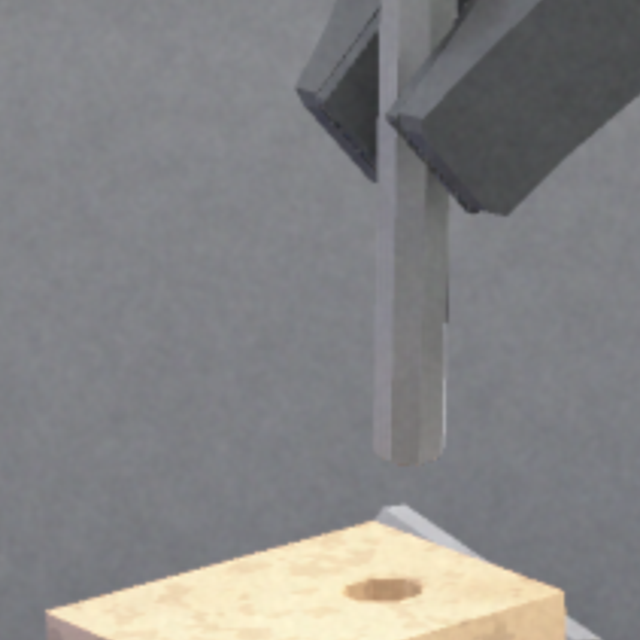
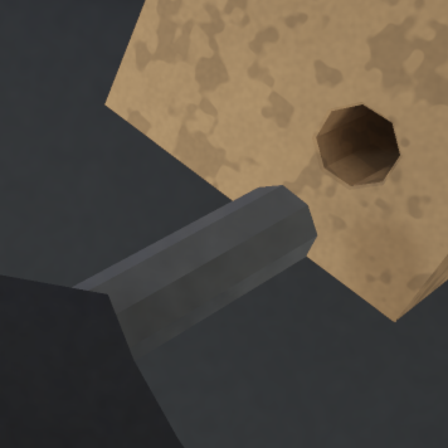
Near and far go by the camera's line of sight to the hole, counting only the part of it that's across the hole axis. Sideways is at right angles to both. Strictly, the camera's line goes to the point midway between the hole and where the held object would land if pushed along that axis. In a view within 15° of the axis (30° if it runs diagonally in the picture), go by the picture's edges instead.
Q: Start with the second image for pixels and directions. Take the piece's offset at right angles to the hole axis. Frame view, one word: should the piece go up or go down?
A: up
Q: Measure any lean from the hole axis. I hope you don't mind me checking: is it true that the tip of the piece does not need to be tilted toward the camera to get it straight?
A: Yes
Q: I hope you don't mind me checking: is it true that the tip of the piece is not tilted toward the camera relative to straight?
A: No
